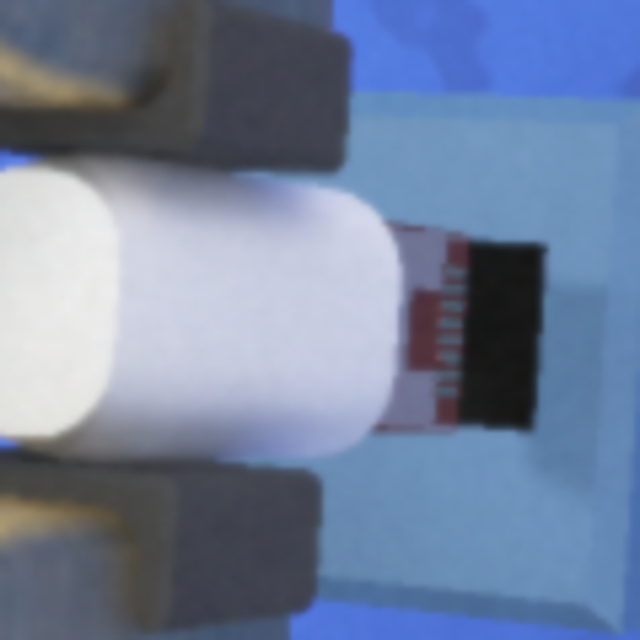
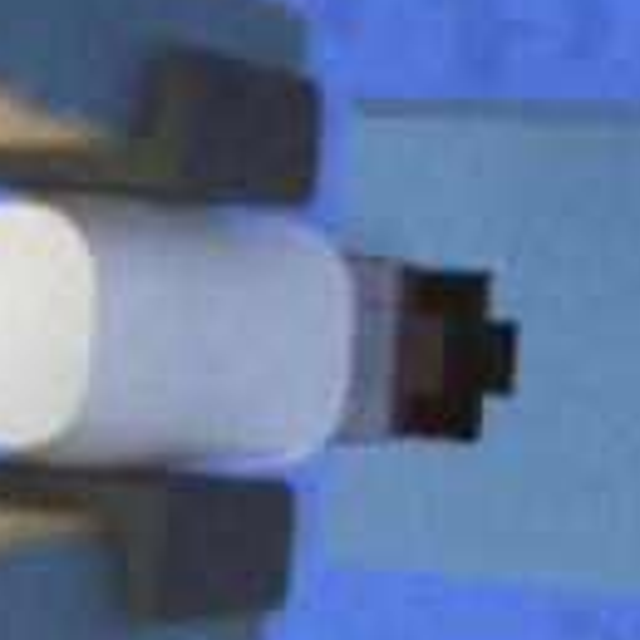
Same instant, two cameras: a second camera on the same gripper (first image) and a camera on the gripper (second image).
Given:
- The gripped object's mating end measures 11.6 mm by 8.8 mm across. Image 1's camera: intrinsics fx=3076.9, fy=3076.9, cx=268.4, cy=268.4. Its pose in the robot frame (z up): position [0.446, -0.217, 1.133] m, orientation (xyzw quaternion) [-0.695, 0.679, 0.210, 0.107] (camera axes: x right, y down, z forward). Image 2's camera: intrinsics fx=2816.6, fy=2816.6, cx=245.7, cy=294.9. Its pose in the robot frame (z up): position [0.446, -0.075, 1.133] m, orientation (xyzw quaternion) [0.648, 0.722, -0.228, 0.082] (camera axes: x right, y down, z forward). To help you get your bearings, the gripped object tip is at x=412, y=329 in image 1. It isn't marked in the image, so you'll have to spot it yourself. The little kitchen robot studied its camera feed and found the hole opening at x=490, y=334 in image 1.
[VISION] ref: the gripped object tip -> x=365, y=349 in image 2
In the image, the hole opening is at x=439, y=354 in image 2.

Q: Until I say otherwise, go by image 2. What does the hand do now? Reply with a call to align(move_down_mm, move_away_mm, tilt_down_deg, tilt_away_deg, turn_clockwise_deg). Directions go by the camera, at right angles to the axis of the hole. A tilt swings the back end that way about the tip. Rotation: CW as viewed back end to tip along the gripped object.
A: align(0.0, -0.1, 0, 0, 0)
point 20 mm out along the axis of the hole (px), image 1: x=361, y=326
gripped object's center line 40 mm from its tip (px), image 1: x=82, y=306
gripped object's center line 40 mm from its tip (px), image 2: x=60, y=328
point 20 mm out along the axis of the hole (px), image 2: x=320, y=346
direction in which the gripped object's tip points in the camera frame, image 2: [0.43, 0.04, 0.90]
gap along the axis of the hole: 13 mm
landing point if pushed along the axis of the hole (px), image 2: x=438, y=354
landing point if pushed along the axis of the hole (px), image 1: x=491, y=334
